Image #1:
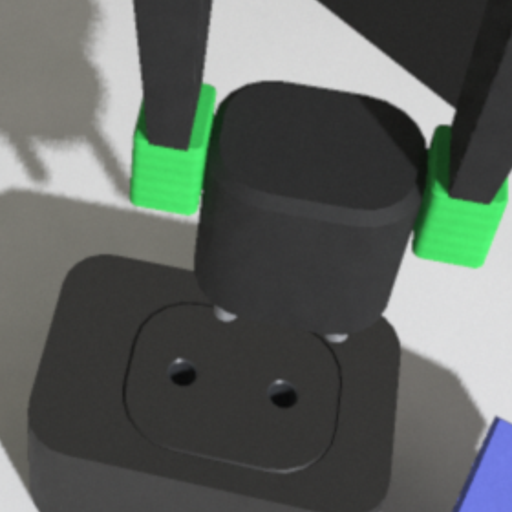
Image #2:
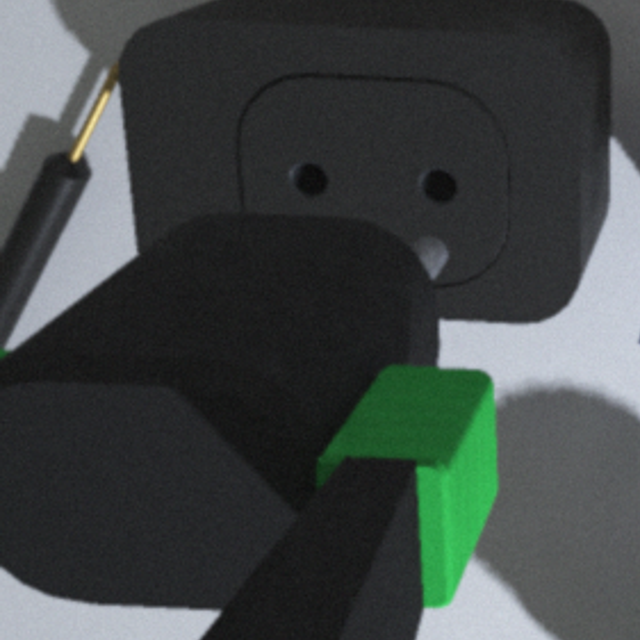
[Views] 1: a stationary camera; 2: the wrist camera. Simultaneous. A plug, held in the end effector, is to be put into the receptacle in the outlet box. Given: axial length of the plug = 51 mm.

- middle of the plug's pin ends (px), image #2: (356,248)
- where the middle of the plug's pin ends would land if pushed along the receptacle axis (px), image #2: (414,185)
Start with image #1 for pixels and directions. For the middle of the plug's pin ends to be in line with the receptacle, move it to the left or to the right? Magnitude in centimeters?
left, 0.6 cm
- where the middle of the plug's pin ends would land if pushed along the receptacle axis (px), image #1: (264,390)
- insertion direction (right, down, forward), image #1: [-0.01, 0.69, 0.72]
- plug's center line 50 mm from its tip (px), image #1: (318,147)
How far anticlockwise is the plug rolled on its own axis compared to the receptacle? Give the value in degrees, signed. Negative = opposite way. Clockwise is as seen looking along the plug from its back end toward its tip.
+0.9
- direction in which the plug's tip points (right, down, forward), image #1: [0.00, 0.67, 0.74]
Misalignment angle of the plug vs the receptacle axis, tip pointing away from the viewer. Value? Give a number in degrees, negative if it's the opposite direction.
+1.5
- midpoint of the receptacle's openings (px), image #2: (373,183)
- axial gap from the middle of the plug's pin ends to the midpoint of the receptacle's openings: 2.4 cm
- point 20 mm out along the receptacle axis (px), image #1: (242,326)
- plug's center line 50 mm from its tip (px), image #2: (142,491)
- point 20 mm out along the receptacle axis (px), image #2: (320,233)
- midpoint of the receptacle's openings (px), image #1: (232,383)
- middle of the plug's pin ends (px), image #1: (279,321)
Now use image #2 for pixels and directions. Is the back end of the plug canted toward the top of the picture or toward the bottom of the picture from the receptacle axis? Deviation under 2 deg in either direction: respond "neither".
neither
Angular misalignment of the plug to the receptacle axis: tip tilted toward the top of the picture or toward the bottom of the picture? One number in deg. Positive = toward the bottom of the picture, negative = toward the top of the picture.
-1.5
